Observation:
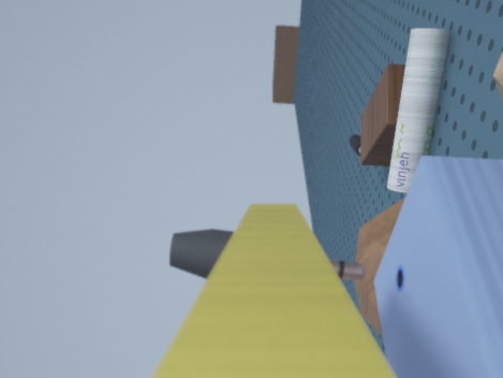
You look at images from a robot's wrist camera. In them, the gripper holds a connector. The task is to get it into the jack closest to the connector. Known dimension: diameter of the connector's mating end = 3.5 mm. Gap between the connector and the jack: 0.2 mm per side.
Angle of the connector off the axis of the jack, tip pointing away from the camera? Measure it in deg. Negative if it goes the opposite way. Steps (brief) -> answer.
If it were straight, the connector would be seen about 77° from end-on
It's seen about 73° from end-on
Its back end leans 77 - 73 = 4° nearer to the camera, so its tip points further from the camera
Answer: 4
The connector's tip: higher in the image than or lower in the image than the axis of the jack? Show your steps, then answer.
Tip at (362, 272), jack at (400, 278)
Gap along the axis ≈ 7.6 mm
Pushed straight in, it lands at (401, 273)
Its miss has a component of 4.8 px toward the top of the picture
Scale that way ≈ 5.05 px/mm
Offset = 4.8 / 5.05 = 1.0 mm
Answer: Higher
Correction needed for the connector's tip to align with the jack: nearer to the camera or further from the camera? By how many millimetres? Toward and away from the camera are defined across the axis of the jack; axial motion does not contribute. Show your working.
Tip at (362, 272), jack at (400, 278)
Gap along the axis ≈ 7.6 mm
Pushed straight in, it lands at (401, 273)
Its miss has a component of 0.8 px nearer to the camera
Scale that way ≈ 1.6 px/mm
Offset = 0.8 / 1.6 = 0.5 mm
Answer: 0.5 mm further
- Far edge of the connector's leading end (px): (361, 272)
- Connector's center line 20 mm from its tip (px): (262, 260)
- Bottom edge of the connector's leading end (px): (362, 278)
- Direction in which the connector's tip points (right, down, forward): [0.99, 0.12, 0.10]
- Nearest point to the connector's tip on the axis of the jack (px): (362, 277)
